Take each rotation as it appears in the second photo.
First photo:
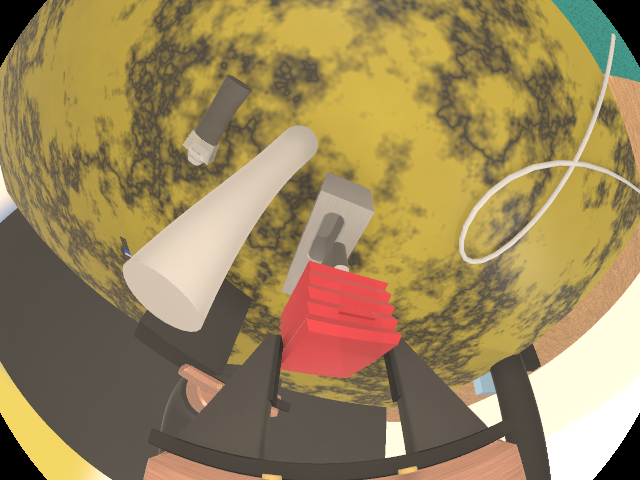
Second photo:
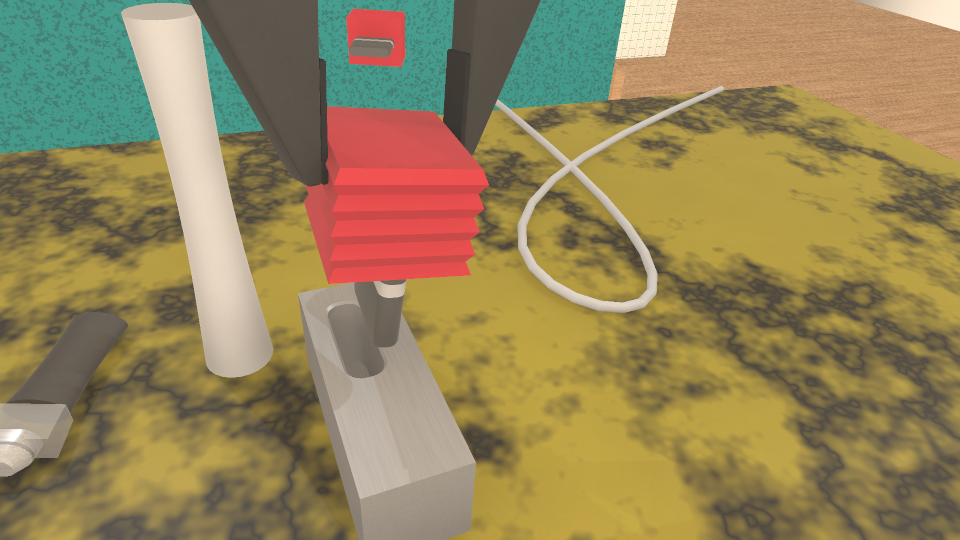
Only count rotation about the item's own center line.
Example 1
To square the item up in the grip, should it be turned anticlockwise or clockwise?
anticlockwise
